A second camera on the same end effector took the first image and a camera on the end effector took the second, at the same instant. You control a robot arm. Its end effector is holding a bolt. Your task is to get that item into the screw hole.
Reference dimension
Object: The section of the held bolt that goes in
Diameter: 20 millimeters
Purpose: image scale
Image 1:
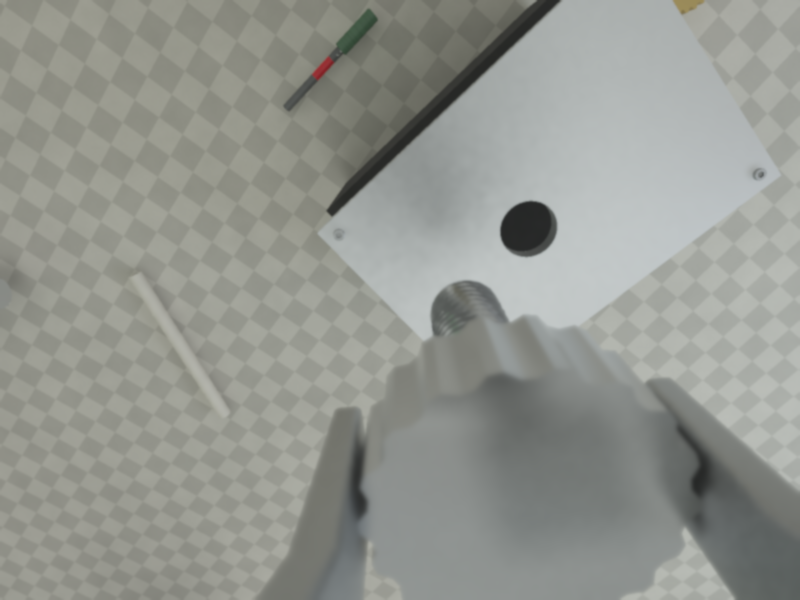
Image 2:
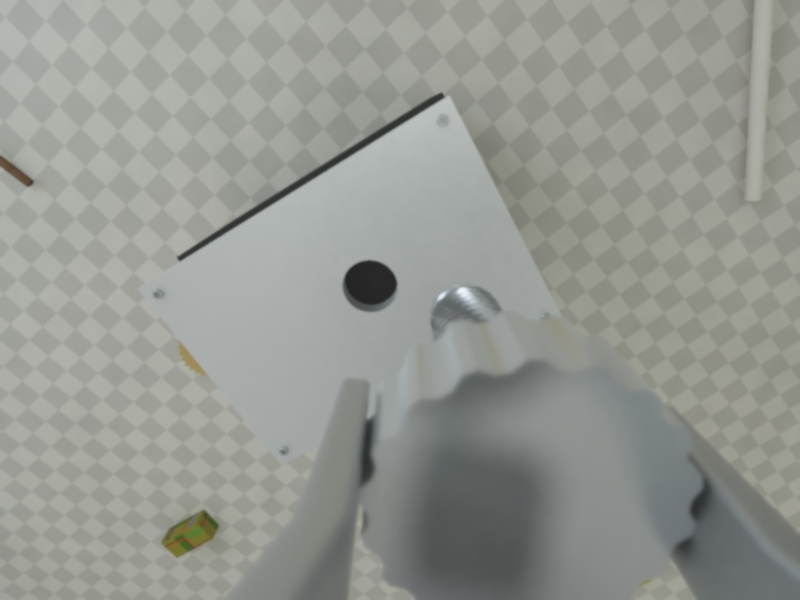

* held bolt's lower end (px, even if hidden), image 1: (464, 311)
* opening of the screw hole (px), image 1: (528, 229)
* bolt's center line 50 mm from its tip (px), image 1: (497, 417)
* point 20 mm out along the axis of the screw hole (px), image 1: (543, 244)
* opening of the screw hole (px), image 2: (370, 286)
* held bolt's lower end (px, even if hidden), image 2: (464, 315)
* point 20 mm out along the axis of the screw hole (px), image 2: (366, 306)
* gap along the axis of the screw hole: 44.6 mm
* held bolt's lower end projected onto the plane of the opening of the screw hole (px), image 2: (450, 268)
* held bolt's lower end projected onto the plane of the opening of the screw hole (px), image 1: (450, 264)

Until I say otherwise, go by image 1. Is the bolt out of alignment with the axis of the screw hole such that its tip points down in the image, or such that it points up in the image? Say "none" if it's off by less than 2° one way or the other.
none

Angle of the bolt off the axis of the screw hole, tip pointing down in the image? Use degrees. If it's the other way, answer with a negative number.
-1

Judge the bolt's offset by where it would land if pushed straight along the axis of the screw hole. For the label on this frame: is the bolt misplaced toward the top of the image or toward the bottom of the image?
Bottom

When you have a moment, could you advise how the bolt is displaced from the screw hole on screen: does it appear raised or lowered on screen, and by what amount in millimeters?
Lowered, 12.8 mm

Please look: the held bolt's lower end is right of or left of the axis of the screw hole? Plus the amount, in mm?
left, 27.1 mm
